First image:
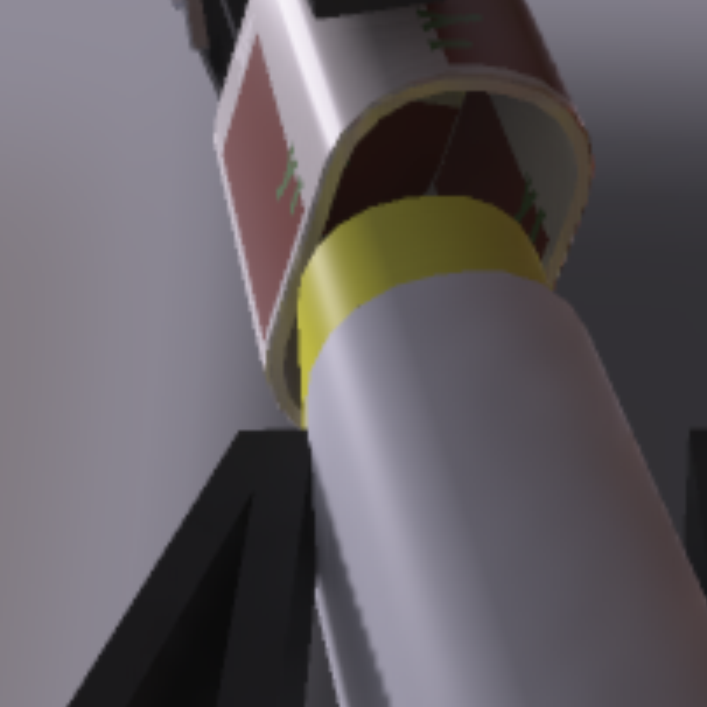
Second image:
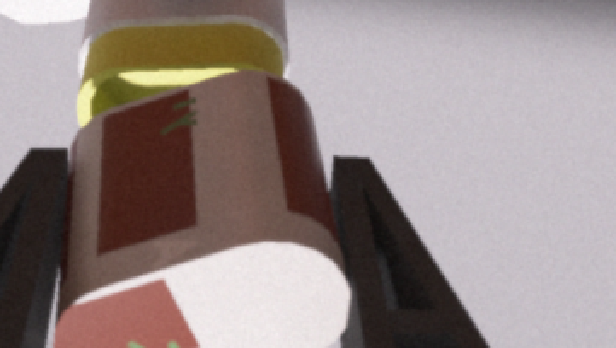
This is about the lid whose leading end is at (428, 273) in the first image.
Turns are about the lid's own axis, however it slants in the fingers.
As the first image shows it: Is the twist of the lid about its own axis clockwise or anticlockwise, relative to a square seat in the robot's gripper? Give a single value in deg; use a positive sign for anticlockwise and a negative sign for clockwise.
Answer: -21
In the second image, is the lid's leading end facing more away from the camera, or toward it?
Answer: Away
